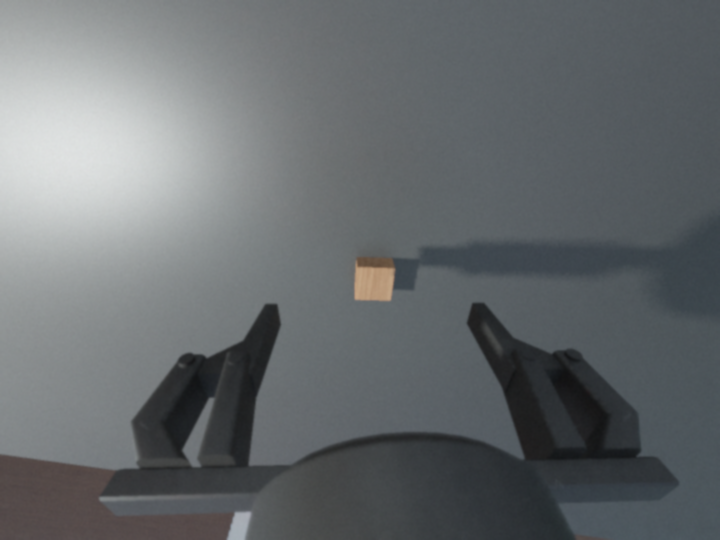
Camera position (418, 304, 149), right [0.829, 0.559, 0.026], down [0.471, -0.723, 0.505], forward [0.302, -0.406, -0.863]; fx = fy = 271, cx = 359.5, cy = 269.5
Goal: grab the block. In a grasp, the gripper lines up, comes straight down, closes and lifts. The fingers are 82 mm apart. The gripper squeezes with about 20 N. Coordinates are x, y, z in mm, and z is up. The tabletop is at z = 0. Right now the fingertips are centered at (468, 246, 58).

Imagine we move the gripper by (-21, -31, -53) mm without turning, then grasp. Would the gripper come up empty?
Yes

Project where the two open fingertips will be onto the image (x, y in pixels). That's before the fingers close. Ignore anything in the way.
(246, 277) and (378, 277)
